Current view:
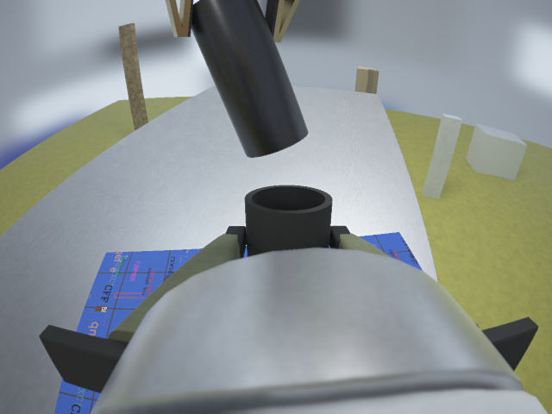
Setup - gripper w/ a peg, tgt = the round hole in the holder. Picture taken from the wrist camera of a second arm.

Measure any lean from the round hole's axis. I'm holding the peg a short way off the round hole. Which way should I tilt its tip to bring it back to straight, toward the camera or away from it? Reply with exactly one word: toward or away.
toward
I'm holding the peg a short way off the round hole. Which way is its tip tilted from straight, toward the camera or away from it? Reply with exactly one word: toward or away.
away
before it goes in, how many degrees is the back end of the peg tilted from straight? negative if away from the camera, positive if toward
+8°
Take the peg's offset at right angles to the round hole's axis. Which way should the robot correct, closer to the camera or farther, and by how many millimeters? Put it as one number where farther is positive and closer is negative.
+3 mm
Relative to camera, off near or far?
Near
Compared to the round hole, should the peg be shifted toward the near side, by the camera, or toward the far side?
Toward the far side, 3 mm.
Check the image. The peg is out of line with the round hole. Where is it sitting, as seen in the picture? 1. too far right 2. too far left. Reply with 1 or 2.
2
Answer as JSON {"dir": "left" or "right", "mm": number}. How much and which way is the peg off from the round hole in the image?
{"dir": "left", "mm": 5}
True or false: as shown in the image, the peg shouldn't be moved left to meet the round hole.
True
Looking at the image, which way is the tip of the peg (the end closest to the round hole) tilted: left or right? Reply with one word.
right
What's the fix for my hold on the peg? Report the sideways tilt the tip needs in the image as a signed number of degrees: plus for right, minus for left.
-21°
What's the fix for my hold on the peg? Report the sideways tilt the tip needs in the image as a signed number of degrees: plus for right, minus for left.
-21°
